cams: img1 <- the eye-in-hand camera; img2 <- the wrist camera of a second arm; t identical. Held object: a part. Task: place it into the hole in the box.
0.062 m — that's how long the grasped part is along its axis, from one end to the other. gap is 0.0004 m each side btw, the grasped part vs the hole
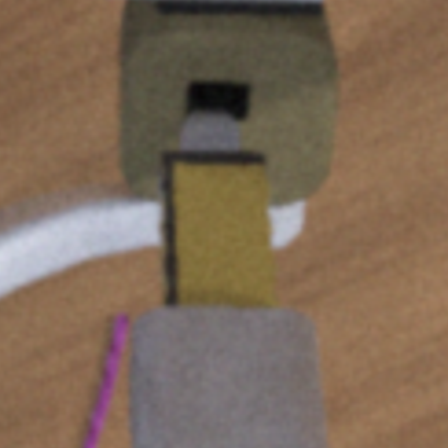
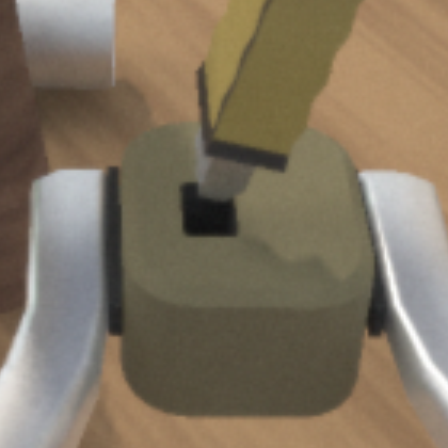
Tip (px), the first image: (208, 119)
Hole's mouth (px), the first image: (217, 101)
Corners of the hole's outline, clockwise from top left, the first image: (186, 80), (251, 82), (248, 122), (184, 120)
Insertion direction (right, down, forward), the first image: [0.03, -0.53, 0.85]
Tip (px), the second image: (210, 185)
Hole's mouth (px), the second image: (208, 209)
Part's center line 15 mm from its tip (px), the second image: (266, 59)
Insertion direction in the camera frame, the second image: [0.00, 0.84, 0.55]
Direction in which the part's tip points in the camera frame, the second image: [-0.27, 0.81, 0.52]
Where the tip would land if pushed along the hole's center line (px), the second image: (208, 218)
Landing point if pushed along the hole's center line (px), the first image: (206, 100)

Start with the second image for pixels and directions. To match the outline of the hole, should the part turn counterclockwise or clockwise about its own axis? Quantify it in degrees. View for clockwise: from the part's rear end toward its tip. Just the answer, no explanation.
0°

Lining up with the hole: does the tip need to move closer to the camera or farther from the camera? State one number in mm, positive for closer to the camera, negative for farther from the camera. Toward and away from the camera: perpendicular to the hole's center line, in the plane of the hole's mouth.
-1.2

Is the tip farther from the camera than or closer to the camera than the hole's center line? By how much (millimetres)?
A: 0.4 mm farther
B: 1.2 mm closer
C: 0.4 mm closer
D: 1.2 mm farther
B

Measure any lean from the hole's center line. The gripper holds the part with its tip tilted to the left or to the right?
The tip is tilted to the left.

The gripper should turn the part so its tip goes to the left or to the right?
So the tip goes to the right.

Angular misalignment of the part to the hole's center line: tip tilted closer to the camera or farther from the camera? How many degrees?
2° closer

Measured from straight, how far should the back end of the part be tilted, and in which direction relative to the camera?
2°, toward the camera
